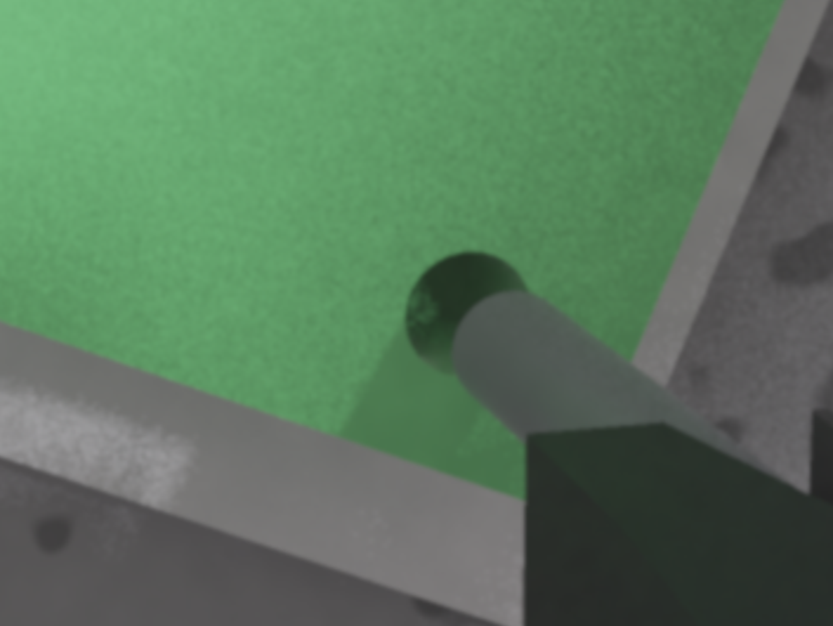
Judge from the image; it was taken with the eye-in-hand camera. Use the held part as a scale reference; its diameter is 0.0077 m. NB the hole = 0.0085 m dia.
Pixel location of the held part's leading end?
(511, 350)

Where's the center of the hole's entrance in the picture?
(468, 314)

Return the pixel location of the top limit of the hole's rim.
(471, 251)

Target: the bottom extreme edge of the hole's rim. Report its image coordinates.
(465, 377)

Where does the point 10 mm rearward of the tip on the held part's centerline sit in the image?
(577, 404)

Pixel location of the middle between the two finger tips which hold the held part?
(732, 568)

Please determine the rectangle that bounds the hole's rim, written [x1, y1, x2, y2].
[405, 251, 531, 376]

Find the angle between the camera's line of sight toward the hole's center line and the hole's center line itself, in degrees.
27

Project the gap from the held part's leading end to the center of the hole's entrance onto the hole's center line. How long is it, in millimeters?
7 mm

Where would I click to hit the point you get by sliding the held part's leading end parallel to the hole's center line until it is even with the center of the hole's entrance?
(468, 314)

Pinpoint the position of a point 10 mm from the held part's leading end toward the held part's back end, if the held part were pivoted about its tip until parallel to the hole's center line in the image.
(578, 404)

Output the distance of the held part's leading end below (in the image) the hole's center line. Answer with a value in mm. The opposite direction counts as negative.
0

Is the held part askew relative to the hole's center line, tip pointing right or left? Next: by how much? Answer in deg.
0°

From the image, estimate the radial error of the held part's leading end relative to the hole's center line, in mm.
0
